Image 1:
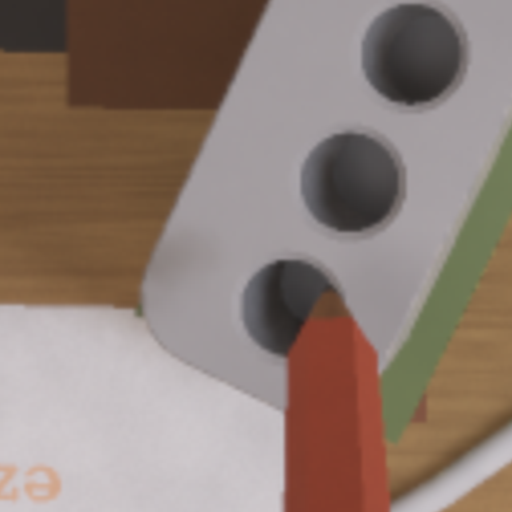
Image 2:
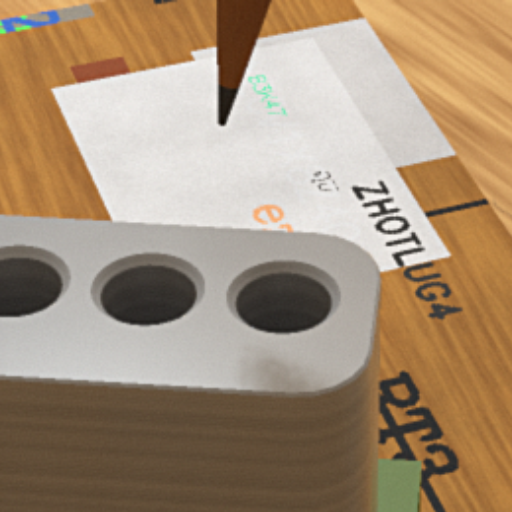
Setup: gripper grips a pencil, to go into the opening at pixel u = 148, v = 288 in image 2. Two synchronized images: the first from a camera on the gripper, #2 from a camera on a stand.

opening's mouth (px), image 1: (348, 182)
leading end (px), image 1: (329, 287)
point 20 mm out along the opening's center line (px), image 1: (331, 188)
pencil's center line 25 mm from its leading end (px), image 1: (332, 359)
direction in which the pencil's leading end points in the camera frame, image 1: [0.00, -0.37, 0.93]
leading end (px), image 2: (221, 124)
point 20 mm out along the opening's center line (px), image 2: (137, 172)
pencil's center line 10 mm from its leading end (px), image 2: (233, 54)
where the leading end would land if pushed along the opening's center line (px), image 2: (229, 268)
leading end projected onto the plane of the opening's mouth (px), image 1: (350, 272)

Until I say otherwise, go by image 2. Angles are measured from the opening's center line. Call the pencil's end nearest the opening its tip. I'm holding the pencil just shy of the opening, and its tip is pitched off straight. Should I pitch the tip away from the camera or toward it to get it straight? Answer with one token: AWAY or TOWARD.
AWAY

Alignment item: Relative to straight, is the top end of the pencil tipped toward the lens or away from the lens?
The top end is tipped 11° away from the lens.

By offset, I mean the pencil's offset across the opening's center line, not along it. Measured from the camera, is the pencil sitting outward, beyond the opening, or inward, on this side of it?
Outward

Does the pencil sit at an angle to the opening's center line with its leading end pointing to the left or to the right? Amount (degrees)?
12° left

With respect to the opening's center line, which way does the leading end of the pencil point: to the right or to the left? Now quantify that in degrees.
12° left
